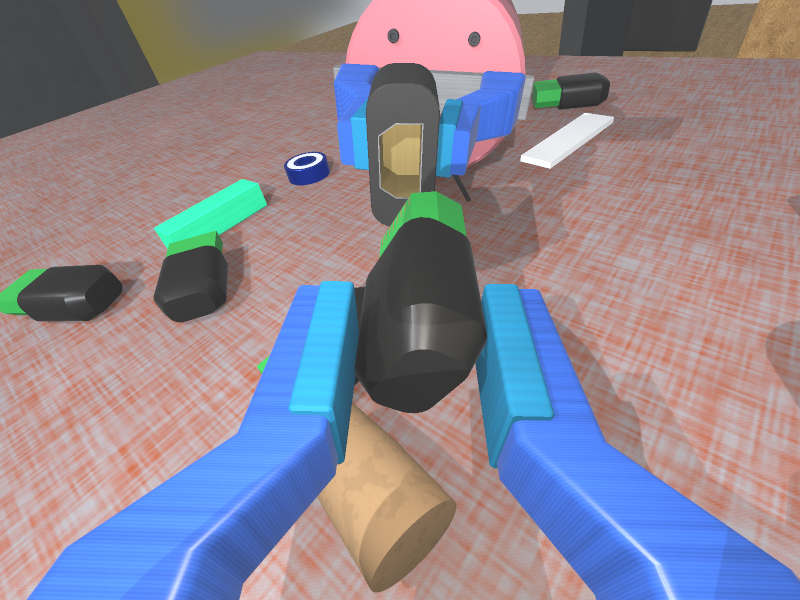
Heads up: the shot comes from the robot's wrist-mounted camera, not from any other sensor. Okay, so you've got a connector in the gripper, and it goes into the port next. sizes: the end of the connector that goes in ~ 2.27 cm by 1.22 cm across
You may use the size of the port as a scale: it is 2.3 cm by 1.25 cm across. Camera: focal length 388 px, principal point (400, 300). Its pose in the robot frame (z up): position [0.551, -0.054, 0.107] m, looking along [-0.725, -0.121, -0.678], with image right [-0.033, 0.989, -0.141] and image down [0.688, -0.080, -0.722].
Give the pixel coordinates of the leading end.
(416, 227)

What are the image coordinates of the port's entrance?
(400, 163)

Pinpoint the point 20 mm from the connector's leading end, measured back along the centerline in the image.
(416, 278)

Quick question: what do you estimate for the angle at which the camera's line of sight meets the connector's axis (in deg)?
33

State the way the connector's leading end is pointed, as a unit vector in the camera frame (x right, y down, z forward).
[0.03, -0.69, 0.72]

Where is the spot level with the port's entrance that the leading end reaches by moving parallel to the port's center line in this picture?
(415, 176)

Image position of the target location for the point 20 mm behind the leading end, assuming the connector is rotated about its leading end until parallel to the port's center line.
(417, 277)

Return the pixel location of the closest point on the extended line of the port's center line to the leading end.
(398, 212)

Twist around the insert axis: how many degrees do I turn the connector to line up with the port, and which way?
29°, counterclockwise

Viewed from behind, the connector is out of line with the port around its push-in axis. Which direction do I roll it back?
Counterclockwise

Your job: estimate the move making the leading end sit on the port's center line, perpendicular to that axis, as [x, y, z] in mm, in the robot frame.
[0.1, -4.1, 4.9]

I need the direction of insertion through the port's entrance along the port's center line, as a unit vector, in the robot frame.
[-1.00, -0.01, 0.00]

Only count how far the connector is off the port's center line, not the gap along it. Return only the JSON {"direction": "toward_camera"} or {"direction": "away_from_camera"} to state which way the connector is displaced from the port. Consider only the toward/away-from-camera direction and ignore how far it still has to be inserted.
{"direction": "away_from_camera"}

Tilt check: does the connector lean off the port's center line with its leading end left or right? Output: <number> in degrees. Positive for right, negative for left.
0

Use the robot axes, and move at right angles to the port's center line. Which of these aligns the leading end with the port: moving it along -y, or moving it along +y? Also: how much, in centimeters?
0.41 cm -y

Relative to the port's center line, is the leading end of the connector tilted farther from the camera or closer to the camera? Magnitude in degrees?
0°

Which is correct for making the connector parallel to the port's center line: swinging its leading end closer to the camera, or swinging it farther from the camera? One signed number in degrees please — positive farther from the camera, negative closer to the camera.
0
